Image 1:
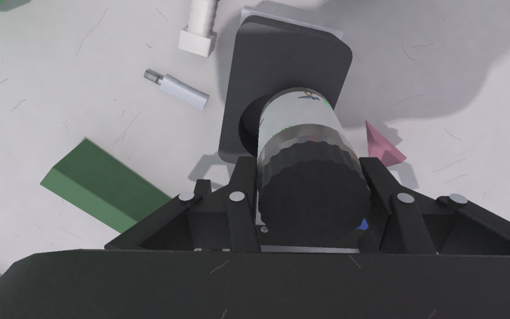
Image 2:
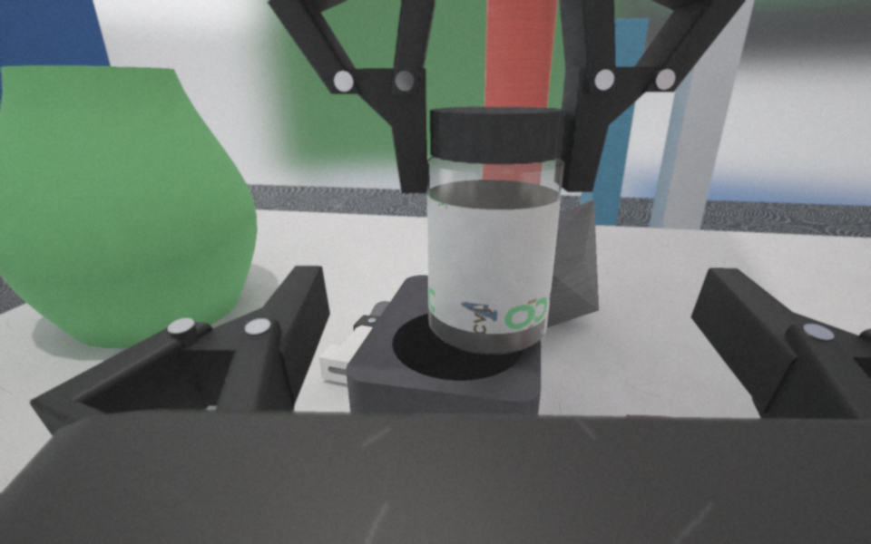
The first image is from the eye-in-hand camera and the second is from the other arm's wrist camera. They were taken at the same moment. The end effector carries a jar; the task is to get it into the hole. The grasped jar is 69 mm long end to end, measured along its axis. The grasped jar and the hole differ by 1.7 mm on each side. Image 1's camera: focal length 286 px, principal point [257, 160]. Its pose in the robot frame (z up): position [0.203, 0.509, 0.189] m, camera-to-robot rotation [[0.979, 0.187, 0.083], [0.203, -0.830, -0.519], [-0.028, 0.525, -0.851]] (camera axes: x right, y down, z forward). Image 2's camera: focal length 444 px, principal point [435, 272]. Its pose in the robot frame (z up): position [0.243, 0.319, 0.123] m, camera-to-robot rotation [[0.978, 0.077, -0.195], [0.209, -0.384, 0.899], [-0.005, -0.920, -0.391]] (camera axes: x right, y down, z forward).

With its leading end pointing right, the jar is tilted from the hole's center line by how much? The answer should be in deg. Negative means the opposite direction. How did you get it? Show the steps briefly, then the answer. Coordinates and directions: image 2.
Leading end at [486, 325]
50 mm back along its center line: [493, 176]
If it were straight, that would be at [493, 176]
The difference has a component of 0.0 px left
At about 3.43 px/mm, that's 0.0 / 3.43 = 0.0 mm
Its rear end leans asin(0.0 / 50) = 0° that way
Answer: 0

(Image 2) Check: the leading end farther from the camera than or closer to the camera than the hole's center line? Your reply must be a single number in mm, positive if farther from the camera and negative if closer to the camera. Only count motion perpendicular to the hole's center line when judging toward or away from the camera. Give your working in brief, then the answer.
Image 2: leading end at [486, 325], hole at [457, 340]
Image 1: leading end at [296, 122], hole at [276, 130]
Let g be the gap along the axis, d the offset away from image 2's camera, and s the offset to the right in image 2
s ≈ 9.6 mm
In image 2 it looks 5.3 mm out along the axis: 0.85 g + 0.53 d - 0.02 s = 5.3
In image 1 it looks -3.8 mm out along the axis: 0.44 g - 0.89 d + 0.16 s = -3.8
Solving: g = 2.1 mm, d = 7.0 mm
Answer: 7.0
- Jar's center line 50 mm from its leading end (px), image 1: [307, 175]
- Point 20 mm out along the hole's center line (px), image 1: [277, 148]
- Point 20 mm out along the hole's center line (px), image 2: [458, 285]
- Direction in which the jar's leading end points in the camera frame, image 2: [0.01, 0.92, 0.39]
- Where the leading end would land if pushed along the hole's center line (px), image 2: [486, 330]
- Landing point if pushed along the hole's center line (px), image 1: [295, 120]

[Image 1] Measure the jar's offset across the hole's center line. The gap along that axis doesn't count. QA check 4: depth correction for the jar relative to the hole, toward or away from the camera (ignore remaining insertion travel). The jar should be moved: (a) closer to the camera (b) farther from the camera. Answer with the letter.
b

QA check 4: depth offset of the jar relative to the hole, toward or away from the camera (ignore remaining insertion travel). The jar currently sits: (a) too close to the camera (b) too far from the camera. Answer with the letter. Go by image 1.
a
